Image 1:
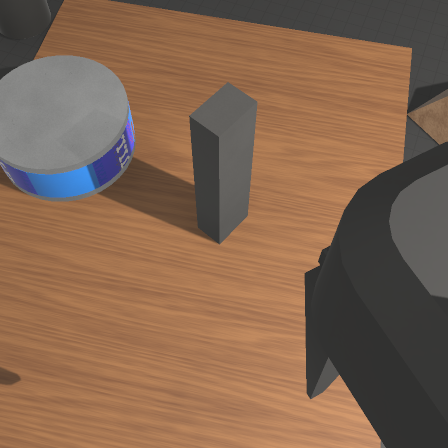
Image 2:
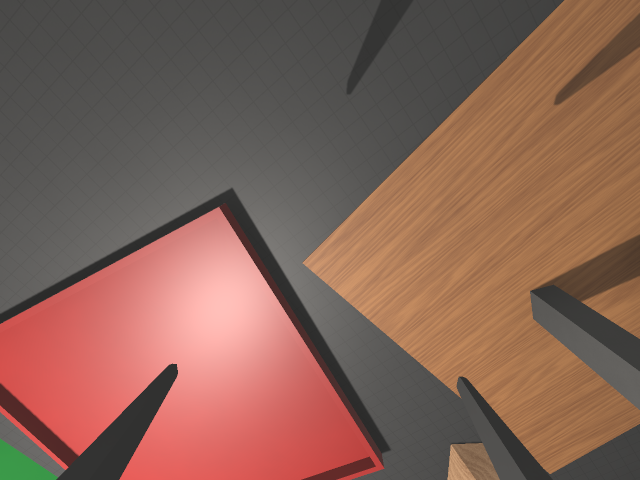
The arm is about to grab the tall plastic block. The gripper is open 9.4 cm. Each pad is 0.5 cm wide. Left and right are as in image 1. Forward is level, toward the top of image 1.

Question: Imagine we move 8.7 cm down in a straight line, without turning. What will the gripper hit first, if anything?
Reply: Nothing
